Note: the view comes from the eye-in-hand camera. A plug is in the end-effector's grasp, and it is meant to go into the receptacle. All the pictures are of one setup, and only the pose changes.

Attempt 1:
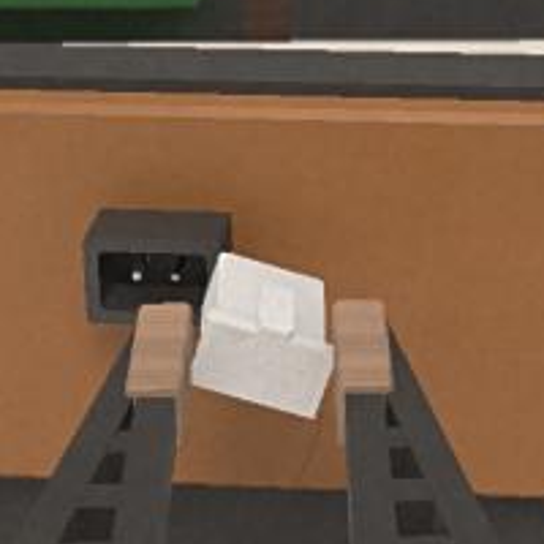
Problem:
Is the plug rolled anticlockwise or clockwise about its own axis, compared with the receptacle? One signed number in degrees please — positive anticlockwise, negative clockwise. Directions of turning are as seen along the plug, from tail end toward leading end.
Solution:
-19
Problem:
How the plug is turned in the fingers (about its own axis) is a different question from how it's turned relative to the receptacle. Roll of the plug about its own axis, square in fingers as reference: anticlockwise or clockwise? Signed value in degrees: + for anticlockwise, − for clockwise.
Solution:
-19
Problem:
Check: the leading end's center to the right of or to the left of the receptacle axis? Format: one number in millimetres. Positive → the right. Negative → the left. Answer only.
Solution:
+11
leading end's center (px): [263, 292]
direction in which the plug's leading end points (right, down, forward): [-0.03, -0.37, 0.93]

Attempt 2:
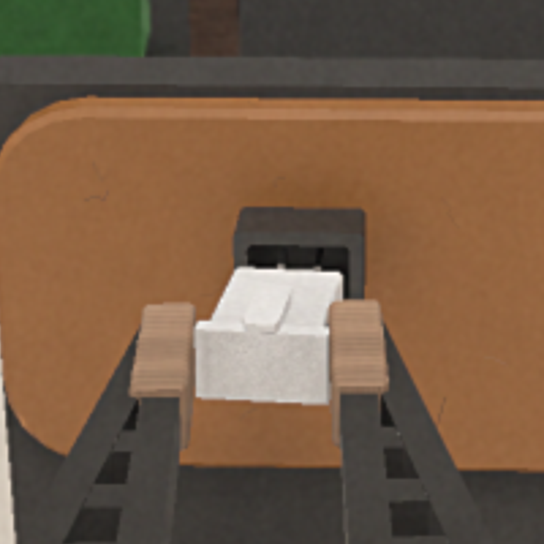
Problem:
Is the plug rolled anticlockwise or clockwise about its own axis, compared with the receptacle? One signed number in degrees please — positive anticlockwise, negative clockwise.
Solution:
0
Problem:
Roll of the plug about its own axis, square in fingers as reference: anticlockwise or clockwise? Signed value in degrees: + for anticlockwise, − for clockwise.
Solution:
0
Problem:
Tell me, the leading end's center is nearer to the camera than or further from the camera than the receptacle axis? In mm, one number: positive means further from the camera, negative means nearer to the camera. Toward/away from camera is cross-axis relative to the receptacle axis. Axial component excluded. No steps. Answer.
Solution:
-4
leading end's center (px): [288, 298]
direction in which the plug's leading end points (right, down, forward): [0.12, -0.32, 0.94]
